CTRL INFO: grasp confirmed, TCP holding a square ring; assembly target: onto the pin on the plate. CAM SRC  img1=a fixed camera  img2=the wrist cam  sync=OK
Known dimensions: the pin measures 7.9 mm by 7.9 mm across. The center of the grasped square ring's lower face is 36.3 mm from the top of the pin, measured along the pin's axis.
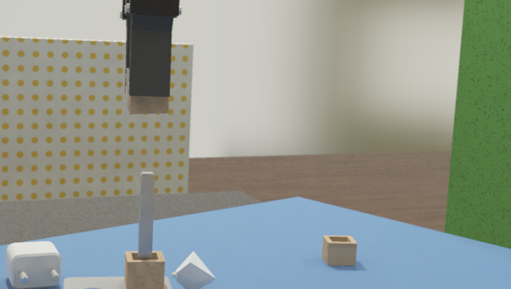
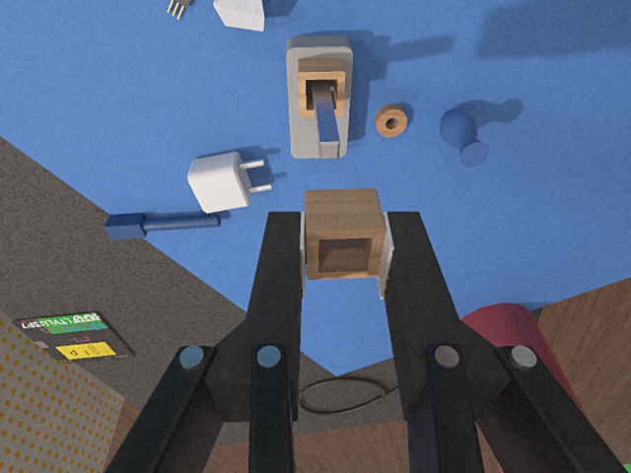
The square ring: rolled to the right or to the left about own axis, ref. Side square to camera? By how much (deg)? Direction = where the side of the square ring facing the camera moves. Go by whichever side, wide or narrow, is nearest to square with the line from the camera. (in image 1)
right, 5 degrees

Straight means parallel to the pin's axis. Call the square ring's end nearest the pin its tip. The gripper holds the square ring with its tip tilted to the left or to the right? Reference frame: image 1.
The tip is tilted to the right.

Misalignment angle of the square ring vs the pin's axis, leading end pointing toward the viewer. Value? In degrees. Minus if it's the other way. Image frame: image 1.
0
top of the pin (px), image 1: (147, 172)
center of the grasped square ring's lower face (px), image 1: (148, 111)
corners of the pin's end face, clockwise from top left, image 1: (142, 171), (152, 171), (153, 173), (143, 173)
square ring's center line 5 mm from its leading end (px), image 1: (148, 103)
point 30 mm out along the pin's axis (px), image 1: (149, 122)
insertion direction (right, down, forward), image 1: [-0.05, 0.99, 0.14]
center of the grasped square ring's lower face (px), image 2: (338, 214)
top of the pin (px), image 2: (329, 152)
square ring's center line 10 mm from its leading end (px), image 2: (341, 237)
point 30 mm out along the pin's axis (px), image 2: (337, 200)
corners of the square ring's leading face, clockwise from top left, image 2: (303, 189), (376, 187), (369, 236), (305, 239)
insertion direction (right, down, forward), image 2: [-0.05, -0.70, 0.71]
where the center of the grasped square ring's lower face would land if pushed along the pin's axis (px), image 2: (329, 153)
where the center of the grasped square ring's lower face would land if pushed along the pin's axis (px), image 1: (146, 172)
